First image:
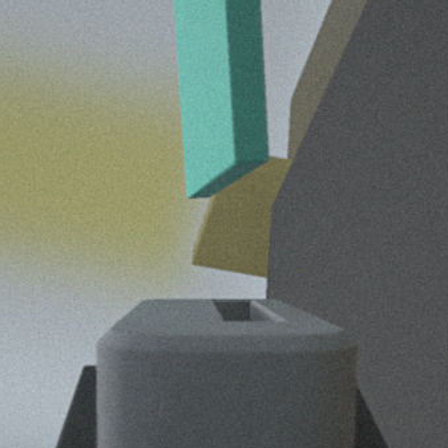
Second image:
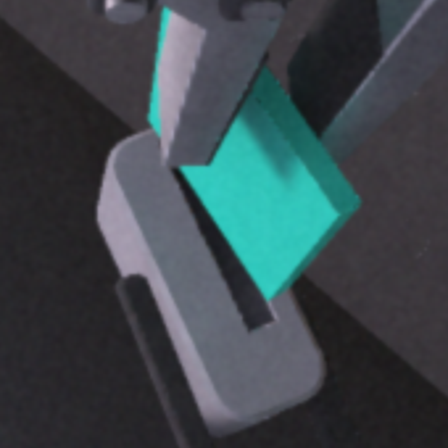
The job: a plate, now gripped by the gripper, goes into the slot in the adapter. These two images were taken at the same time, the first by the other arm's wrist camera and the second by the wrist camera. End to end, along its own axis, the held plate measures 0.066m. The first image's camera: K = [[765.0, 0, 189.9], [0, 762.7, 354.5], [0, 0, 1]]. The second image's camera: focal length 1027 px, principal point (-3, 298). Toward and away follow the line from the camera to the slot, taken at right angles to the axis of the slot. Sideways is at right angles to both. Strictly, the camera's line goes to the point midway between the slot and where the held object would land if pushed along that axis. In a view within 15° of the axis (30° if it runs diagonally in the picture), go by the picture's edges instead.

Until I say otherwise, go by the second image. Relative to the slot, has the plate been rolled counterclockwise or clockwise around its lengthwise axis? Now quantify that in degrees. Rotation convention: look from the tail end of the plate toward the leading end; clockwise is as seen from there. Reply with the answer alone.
7 degrees counterclockwise
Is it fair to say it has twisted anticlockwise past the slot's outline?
Yes
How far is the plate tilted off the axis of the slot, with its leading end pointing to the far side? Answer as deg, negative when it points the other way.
3
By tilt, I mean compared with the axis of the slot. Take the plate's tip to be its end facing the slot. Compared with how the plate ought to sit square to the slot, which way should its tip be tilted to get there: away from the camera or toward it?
Toward it
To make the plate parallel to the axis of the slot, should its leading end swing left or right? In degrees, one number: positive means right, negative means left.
-3
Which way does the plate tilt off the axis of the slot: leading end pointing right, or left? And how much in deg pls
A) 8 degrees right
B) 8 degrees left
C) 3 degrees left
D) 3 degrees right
D
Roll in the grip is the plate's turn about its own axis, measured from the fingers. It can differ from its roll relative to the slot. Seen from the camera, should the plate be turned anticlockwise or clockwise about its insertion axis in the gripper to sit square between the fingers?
Clockwise
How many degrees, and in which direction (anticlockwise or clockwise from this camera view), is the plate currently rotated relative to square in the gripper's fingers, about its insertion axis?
29°, anticlockwise
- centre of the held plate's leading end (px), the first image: (220, 184)
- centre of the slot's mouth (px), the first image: (241, 307)
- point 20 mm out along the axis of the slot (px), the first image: (242, 176)
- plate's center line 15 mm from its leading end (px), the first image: (213, 83)
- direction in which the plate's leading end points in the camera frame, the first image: [0.07, 0.99, 0.12]
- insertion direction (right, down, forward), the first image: [0.00, 0.99, 0.12]
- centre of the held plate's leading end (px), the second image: (215, 203)
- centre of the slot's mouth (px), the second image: (216, 228)
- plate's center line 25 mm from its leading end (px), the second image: (229, 166)
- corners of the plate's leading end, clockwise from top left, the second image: (148, 120), (165, 110), (285, 291), (267, 301)
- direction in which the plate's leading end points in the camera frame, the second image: [0.10, 0.20, 0.98]
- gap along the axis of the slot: 0.0190 m
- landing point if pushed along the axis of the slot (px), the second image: (201, 228)
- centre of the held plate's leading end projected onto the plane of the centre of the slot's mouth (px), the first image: (219, 307)
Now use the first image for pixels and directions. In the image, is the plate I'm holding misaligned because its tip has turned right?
Yes
